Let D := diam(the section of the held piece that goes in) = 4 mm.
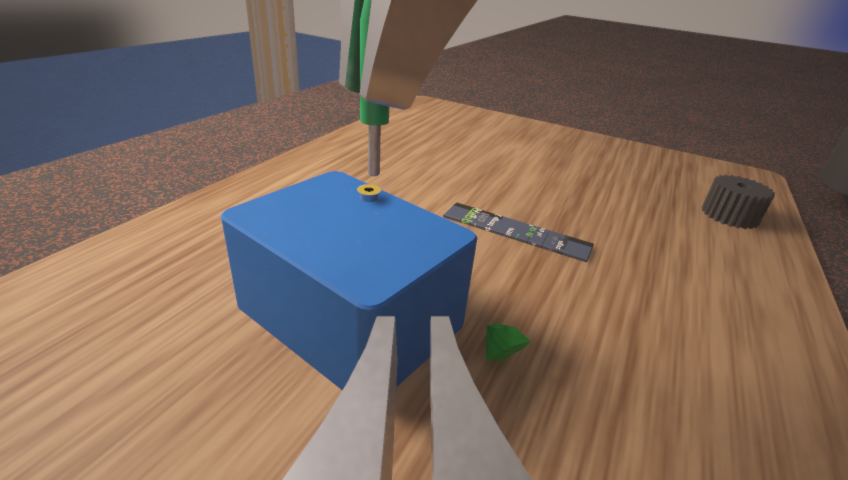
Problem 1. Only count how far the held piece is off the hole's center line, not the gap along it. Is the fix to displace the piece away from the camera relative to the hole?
Yes

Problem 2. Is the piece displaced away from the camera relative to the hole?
No

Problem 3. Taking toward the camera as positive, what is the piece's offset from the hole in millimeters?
41.1 mm

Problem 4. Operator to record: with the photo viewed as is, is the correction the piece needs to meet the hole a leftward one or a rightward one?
Leftward

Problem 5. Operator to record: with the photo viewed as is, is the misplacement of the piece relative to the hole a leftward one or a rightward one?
Rightward
